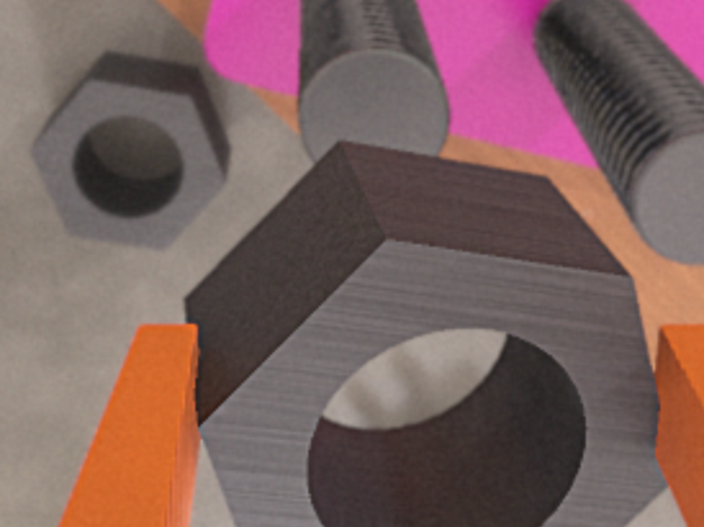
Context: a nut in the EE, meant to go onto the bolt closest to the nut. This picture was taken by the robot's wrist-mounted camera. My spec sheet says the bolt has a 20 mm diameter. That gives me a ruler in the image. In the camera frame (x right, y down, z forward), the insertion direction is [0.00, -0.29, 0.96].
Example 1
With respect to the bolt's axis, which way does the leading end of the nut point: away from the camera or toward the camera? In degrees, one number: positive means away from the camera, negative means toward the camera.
-2
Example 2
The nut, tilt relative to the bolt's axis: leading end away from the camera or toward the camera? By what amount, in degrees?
toward, 2 degrees
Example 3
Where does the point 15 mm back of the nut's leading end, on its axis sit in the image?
(441, 437)
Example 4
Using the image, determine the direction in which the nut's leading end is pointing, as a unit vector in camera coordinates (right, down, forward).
[-0.17, -0.29, 0.94]
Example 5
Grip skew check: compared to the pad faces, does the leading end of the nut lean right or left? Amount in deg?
left, 10 degrees
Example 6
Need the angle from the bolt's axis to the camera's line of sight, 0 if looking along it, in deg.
23 degrees
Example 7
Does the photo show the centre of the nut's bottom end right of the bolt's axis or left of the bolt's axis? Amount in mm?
left, 0.9 mm
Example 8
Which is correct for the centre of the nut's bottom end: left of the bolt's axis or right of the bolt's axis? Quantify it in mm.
left, 0.9 mm
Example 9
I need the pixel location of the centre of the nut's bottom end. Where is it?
(393, 325)
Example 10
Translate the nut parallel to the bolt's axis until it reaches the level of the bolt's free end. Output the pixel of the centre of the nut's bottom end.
(366, 118)
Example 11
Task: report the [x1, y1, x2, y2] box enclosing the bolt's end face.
[302, 54, 446, 187]
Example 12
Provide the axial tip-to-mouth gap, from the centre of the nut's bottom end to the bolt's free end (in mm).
46.5 mm
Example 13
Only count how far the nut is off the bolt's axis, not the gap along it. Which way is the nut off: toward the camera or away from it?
Toward the camera, 0.7 mm.
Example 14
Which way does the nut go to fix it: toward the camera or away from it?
Away from the camera, 0.7 mm.
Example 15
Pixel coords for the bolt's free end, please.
(374, 122)
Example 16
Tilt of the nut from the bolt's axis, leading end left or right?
left
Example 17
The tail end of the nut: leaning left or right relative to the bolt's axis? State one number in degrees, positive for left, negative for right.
-9
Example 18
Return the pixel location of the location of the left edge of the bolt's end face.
(302, 131)
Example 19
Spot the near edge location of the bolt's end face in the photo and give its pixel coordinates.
(365, 54)
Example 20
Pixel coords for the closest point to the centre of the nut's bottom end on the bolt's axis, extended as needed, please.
(404, 330)
